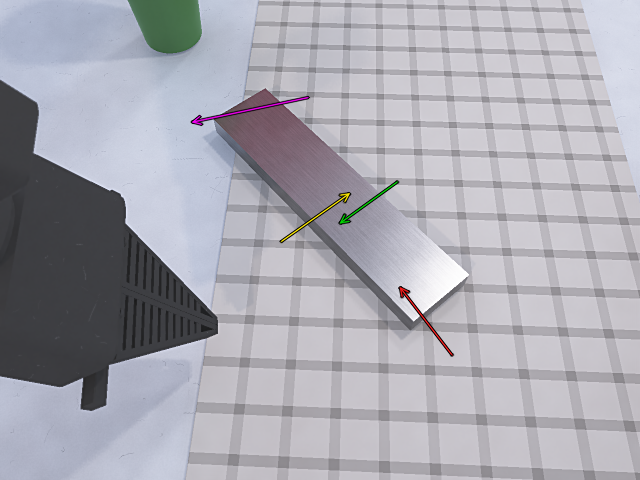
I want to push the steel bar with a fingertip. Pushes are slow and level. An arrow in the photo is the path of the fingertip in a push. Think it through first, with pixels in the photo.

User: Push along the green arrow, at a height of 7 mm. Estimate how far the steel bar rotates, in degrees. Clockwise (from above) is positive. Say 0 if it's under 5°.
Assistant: Center of mass: [329, 196]
Path: [397, 181] to [340, 222]
Looking along the push, its line passes 20 mm left of the center of mass.
Pushing on the left turns it clockwise.
Answer: 23
